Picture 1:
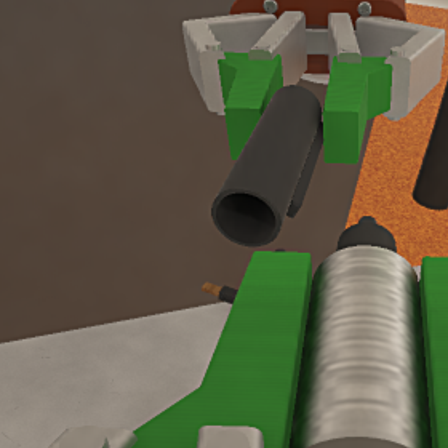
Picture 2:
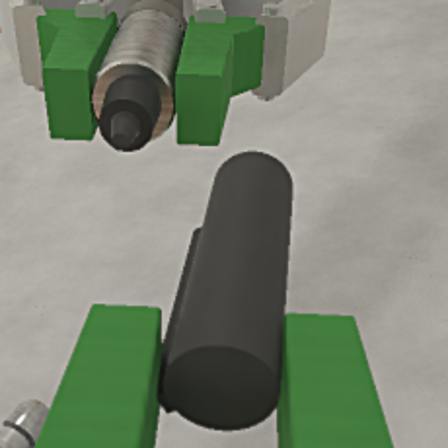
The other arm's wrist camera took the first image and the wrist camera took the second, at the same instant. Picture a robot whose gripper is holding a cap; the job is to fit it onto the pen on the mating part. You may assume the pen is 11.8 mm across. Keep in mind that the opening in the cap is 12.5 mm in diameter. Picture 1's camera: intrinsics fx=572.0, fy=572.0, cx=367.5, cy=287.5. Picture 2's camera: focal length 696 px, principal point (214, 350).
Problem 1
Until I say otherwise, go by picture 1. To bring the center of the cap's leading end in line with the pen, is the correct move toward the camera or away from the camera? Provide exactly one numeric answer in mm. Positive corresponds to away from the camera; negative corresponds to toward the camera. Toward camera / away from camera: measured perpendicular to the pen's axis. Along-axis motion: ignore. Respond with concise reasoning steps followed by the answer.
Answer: Picture 1: leading end at (246, 219), pen at (367, 223)
Picture 2: leading end at (253, 188), pen at (120, 142)
Let g be the gap along the axis, d the offset away from picture 1's camera, and s the offset to the right in picture 1
s ≈ -23.5 mm
In picture 1 it looks 0.1 mm out along the axis: 0.56 g - 0.81 d - 0.16 s = 0.1
In picture 2 it looks -0.9 mm out along the axis: 0.43 g + 0.77 d + 0.47 s = -0.9
Solving: g = 6.9 mm, d = 9.3 mm
Answer: -9.3
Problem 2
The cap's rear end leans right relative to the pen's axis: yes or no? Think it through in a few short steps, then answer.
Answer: Leading end at (246, 219)
50 mm back along its center line: (293, 116)
If it were straight, that would be at (278, 115)
The difference has a component of 14.6 px right
At about 3.76 px/mm, that's 14.6 / 3.76 = 3.9 mm
Its rear end leans asin(3.9 / 50) = 4° that way, so its leading end points left
Answer: Yes
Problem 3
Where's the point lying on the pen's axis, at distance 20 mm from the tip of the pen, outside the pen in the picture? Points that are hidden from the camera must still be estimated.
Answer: (369, 171)
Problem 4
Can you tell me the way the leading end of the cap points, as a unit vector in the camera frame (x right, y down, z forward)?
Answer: [-0.10, 0.65, -0.76]
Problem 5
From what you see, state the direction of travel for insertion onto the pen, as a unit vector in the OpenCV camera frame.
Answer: [-0.02, 0.65, -0.76]
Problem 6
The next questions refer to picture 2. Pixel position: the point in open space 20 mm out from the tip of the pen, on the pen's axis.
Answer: (103, 194)
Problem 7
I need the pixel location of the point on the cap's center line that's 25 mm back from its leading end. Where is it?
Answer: (241, 264)
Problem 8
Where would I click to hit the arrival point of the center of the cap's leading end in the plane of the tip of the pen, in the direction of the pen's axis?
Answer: (253, 171)
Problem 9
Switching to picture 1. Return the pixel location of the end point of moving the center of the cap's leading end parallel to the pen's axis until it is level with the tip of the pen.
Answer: (239, 239)
